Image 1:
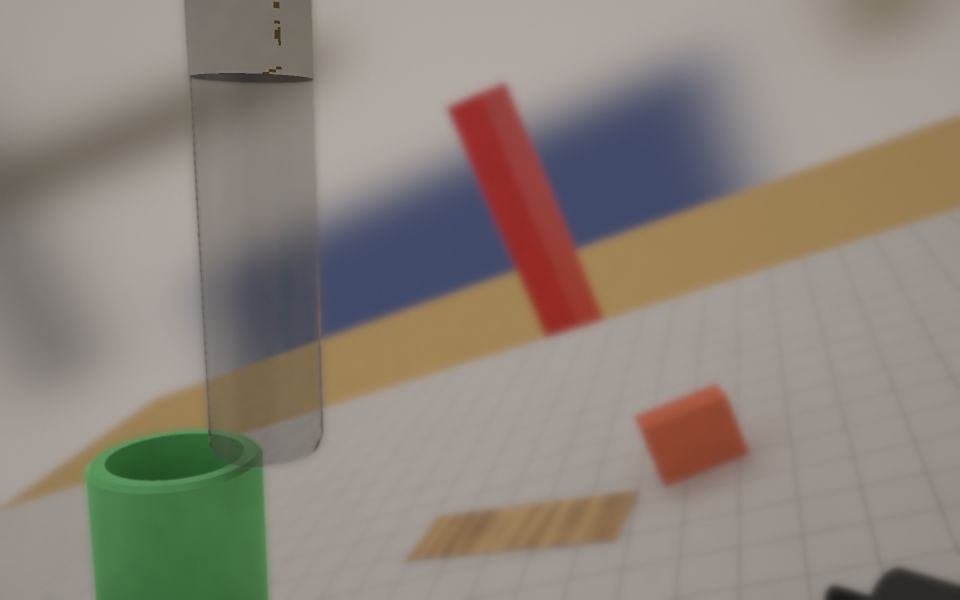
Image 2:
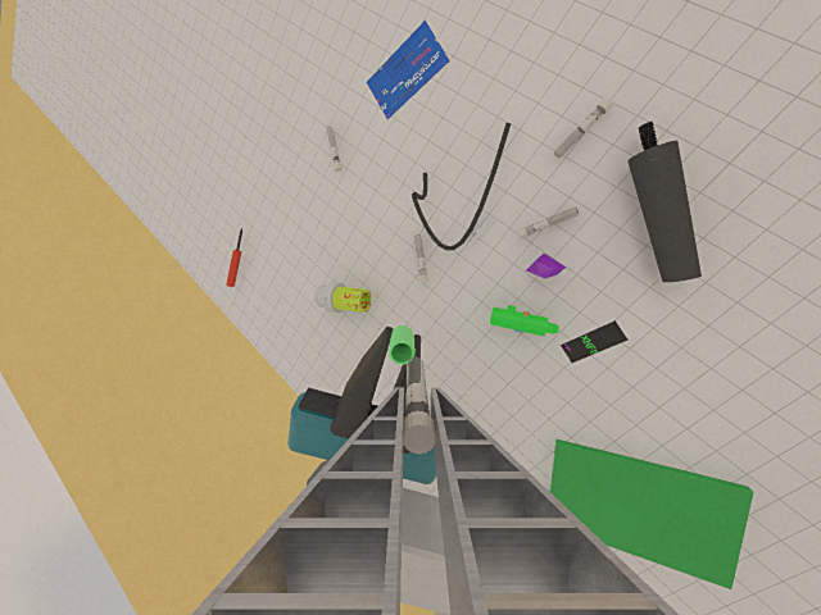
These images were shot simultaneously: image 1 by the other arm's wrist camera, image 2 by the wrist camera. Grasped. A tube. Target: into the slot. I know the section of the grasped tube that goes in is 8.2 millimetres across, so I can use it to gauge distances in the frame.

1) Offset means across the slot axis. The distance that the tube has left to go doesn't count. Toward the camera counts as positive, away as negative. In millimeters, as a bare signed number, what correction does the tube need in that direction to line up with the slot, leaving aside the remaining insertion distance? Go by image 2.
5.0
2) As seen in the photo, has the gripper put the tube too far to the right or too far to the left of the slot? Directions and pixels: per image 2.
It has put it too far to the right.
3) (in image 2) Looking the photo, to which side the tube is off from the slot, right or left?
Right
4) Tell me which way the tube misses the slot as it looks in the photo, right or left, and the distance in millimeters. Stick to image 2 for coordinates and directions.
Right, 6.6 millimeters
